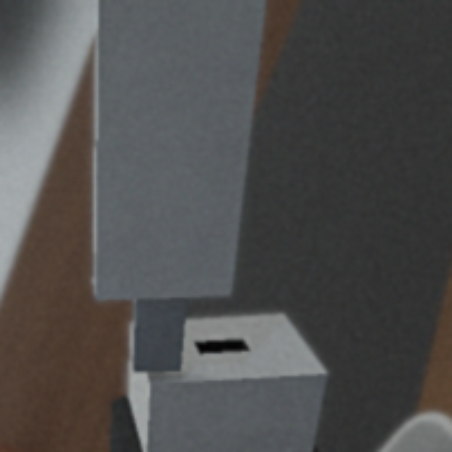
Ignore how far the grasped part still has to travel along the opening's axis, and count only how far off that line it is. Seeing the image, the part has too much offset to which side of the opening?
The left
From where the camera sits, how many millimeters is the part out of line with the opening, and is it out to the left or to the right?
5.1 mm, to the left
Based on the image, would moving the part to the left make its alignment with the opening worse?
Yes
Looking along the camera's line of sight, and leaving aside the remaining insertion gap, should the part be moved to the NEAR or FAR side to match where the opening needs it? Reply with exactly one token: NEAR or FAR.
FAR
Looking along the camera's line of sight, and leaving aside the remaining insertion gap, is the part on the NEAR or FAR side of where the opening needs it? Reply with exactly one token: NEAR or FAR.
NEAR
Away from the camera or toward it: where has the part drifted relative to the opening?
Toward it
